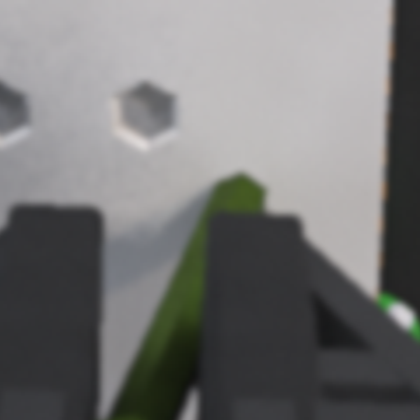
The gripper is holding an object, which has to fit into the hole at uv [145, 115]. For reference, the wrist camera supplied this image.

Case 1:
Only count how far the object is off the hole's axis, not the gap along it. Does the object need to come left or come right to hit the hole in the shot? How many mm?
Left, 8.2 mm
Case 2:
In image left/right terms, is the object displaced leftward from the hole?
No
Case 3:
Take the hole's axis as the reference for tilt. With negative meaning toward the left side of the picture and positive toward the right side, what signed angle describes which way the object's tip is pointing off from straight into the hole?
+8°
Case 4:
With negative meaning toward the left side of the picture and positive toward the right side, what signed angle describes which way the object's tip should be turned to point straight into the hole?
-8°
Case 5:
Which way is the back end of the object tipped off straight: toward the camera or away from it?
The back end is tipped away from the camera.
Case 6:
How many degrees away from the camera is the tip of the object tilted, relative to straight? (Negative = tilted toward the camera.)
-2°
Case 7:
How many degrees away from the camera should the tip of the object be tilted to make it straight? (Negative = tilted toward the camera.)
2°
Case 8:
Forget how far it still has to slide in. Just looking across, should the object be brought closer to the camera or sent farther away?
closer
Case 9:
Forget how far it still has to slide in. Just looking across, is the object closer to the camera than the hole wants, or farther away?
farther away
